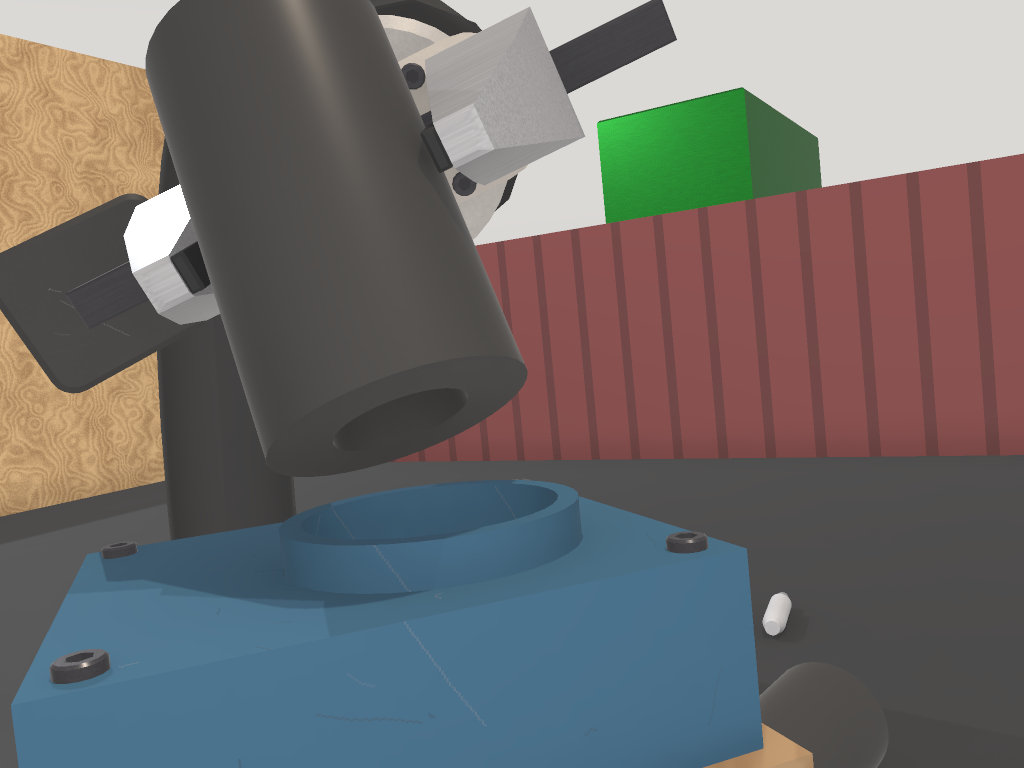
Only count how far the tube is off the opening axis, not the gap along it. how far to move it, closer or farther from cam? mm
farther, 9.3 mm

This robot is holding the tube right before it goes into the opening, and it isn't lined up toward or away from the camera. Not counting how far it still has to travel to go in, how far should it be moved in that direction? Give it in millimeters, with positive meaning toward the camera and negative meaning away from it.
-9.3 mm

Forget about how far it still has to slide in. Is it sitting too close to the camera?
Yes

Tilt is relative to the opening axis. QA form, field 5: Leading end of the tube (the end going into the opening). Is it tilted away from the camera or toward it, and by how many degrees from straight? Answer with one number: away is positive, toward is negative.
-22.1°

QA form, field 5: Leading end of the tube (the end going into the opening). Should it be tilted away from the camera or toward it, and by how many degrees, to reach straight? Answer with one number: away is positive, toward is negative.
22.1°

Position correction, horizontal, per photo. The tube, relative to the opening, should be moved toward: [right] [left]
Right

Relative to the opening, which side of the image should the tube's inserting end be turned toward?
Left

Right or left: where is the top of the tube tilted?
left
